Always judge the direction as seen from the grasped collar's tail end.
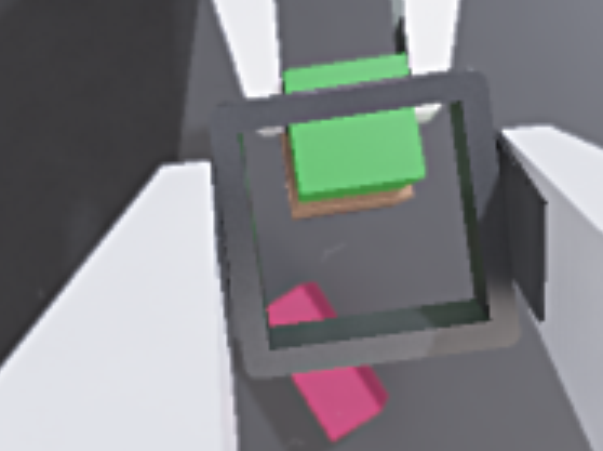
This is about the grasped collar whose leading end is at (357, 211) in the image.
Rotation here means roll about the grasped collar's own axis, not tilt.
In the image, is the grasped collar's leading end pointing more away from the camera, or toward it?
Away
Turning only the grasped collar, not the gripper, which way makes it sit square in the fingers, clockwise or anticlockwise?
Clockwise
